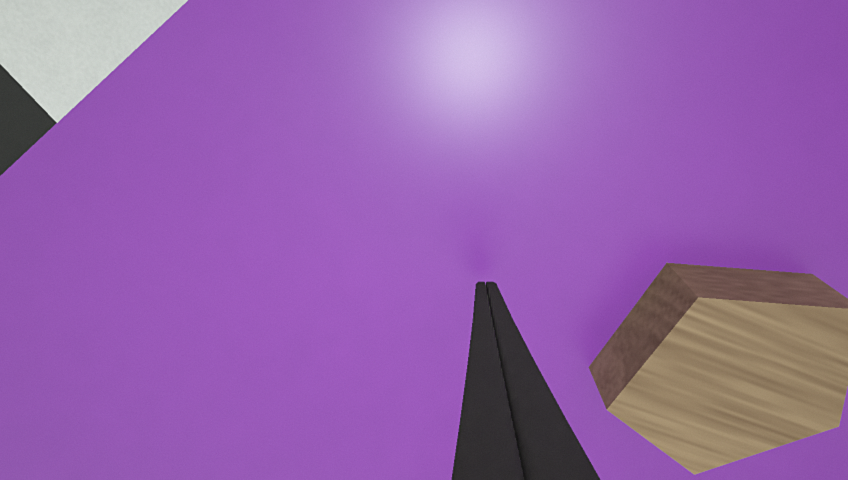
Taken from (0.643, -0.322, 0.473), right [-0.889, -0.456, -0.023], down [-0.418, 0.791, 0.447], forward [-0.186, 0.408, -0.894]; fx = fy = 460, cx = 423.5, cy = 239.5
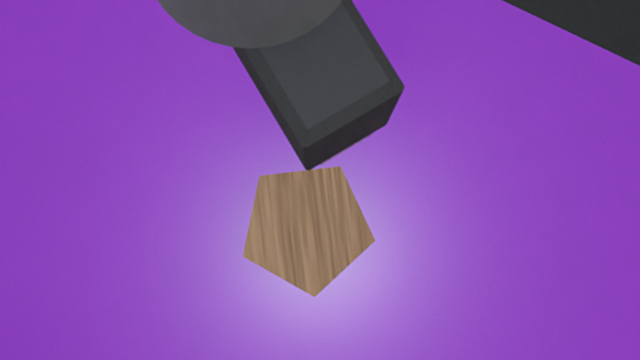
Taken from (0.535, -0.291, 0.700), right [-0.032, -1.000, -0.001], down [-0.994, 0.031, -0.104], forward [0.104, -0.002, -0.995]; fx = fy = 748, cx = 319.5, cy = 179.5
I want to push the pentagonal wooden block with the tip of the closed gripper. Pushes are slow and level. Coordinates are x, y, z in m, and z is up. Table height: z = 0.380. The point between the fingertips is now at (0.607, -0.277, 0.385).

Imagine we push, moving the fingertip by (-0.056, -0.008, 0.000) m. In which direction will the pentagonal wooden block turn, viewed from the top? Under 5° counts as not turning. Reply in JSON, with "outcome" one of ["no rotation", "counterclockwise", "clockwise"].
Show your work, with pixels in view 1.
The push goes from (485, 288) to (701, 357).
In view 1, it goes mostly right.
The center of mass is at (720, 367). Projected to the push's height, it's at (714, 361).
The push's line passes through the center of mass.
Pushing right, through the center of mass, slides it with almost no turn.
Answer: {"outcome": "no rotation"}
